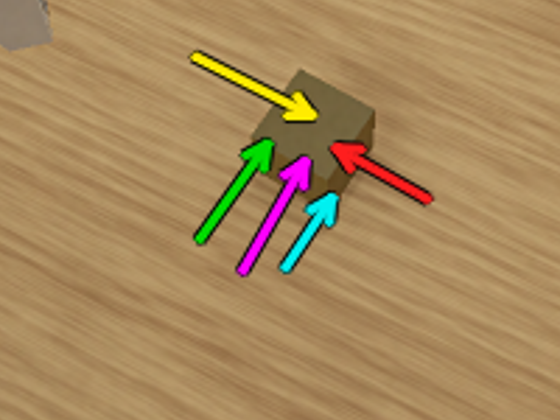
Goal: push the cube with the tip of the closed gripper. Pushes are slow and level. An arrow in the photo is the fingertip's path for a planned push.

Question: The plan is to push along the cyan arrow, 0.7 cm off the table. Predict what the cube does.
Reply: It slides, and turns counterclockwise by about 30° (seen from above).
